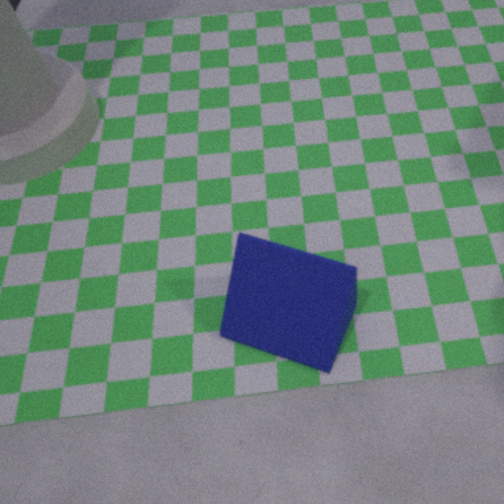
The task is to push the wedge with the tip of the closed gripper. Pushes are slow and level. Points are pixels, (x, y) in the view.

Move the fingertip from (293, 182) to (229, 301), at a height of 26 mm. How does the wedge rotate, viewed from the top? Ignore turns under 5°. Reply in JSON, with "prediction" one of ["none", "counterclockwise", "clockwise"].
{"prediction": "counterclockwise"}
